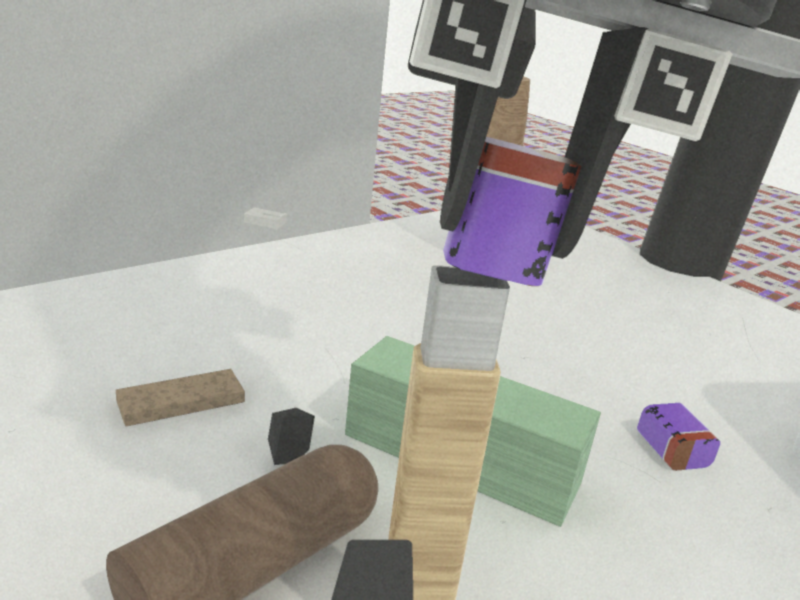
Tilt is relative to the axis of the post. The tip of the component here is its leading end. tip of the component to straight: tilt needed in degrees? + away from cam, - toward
+8°

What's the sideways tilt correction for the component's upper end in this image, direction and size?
Left, 7°

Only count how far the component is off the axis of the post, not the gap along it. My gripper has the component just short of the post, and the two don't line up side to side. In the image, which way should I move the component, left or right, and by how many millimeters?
Left, 4 mm

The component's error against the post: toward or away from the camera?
Away

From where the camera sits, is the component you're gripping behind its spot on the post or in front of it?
Behind
